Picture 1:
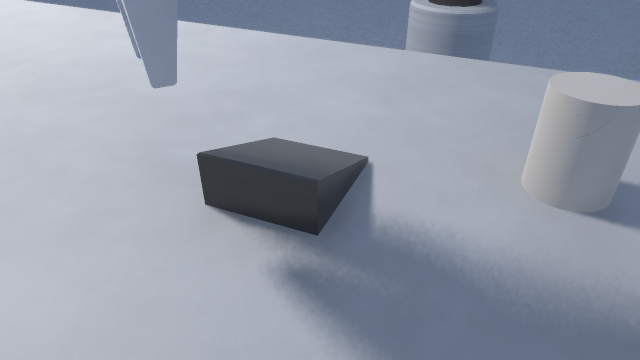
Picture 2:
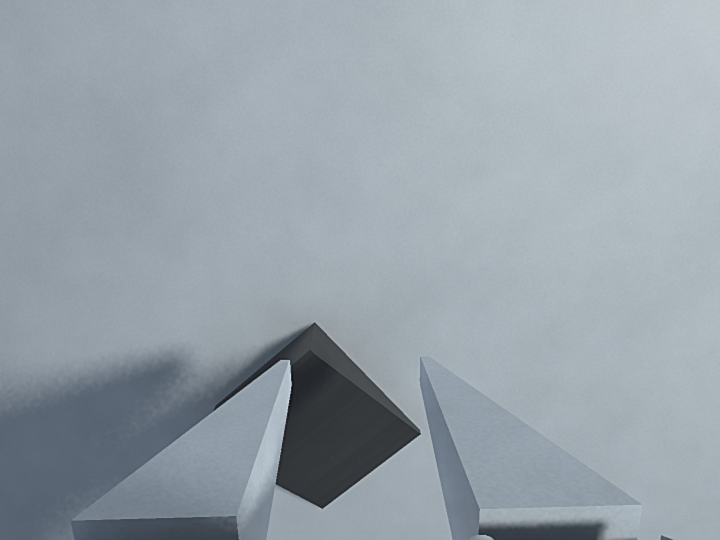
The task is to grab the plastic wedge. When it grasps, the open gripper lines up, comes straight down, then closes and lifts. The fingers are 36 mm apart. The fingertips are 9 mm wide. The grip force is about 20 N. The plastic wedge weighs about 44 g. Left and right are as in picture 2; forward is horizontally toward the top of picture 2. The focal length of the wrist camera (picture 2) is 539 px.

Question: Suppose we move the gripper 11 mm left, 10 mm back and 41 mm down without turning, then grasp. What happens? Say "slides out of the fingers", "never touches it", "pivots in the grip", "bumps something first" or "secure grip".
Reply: slides out of the fingers

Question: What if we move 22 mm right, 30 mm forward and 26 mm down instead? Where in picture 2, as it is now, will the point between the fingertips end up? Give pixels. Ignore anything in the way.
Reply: (423, 245)
